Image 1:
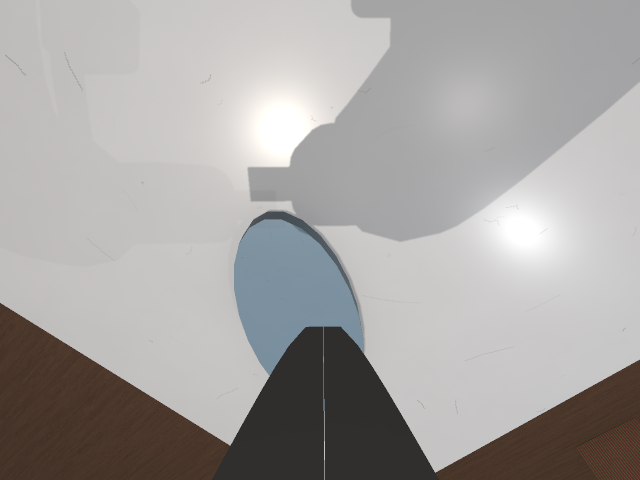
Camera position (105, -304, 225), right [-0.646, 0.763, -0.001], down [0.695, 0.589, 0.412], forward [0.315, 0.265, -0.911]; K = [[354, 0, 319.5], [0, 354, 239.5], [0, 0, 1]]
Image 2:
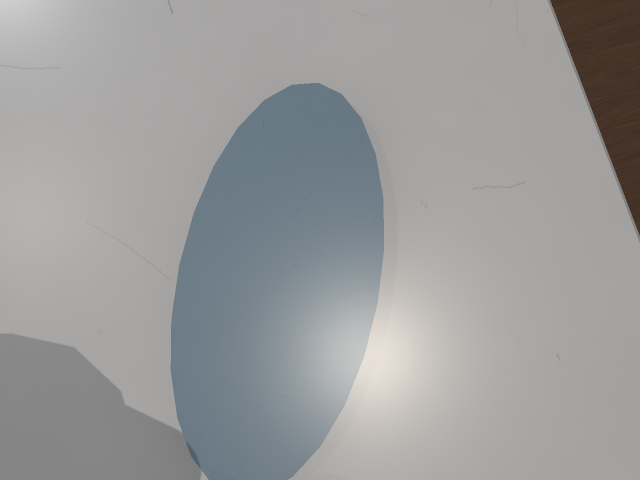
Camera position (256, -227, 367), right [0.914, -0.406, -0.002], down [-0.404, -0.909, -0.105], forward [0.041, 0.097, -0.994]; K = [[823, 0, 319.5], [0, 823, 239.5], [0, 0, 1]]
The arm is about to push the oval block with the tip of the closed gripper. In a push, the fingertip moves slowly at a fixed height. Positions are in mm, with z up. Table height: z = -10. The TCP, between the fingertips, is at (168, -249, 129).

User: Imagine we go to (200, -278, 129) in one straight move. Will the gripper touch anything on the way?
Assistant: No.
